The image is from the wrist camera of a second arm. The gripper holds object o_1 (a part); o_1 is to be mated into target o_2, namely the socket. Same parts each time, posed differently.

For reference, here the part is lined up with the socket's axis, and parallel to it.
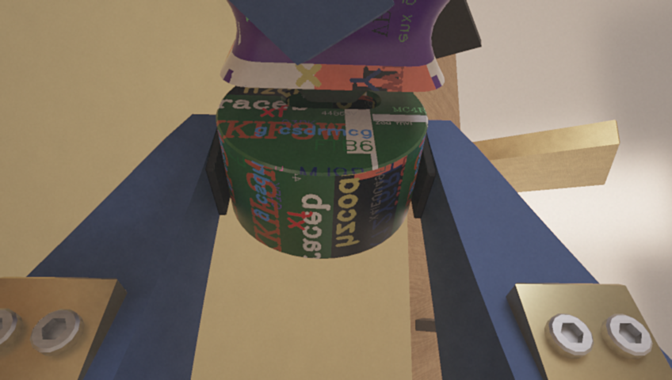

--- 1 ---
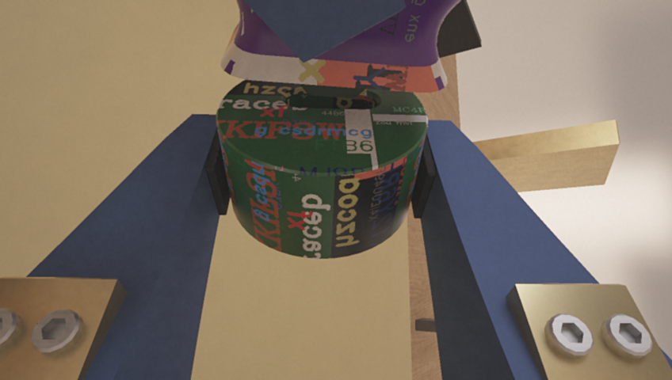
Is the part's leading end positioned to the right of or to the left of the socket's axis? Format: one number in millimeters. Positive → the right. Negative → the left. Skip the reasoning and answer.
0.0
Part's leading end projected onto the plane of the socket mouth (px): (331, 98)
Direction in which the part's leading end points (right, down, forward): [-0.09, 0.72, 0.69]

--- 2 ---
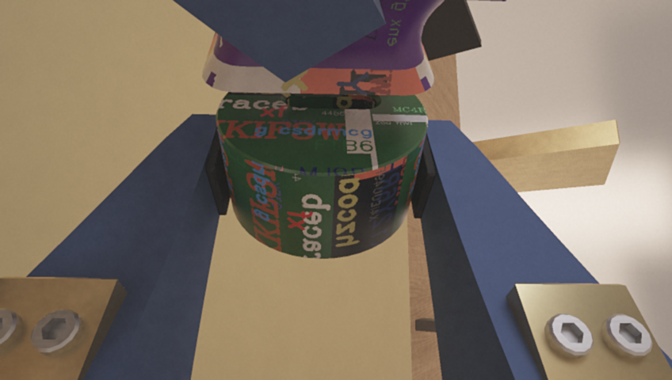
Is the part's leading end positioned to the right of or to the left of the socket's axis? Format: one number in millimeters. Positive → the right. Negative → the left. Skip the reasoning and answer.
-3.0
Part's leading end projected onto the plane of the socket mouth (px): (318, 100)
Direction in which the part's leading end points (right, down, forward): [-0.05, 0.65, 0.76]

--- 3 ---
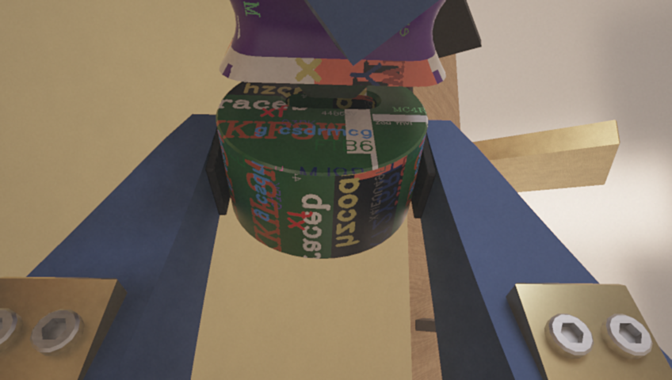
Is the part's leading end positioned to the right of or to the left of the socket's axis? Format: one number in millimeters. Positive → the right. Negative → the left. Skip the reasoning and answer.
0.0
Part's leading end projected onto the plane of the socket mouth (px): (331, 98)
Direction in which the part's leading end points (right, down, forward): [-0.04, 0.74, 0.67]
